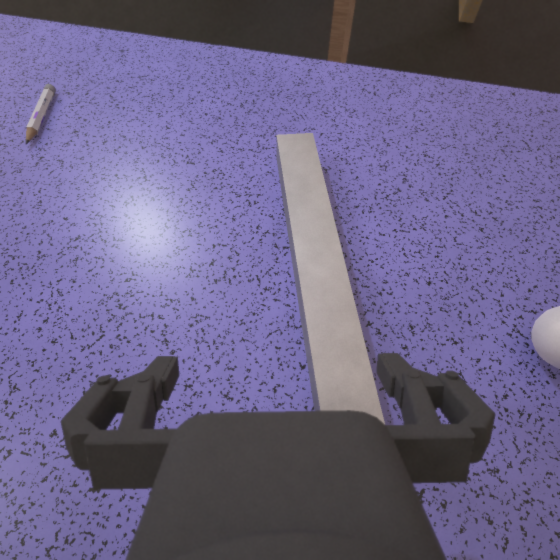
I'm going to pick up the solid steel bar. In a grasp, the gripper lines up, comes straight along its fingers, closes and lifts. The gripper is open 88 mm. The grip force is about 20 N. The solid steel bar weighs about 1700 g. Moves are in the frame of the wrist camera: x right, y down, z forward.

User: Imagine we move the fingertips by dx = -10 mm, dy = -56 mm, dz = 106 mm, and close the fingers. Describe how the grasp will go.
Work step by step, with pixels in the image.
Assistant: Open fingertips: (205, 254) and (324, 253)
Their height above the table: 14 mm
Way in: a finger hits the solid steel bar at (332, 267).
Answer: A finger hits the solid steel bar on the way in.

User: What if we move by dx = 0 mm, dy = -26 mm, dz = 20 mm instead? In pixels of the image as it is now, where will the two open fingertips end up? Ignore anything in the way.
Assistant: (190, 304) and (366, 302)
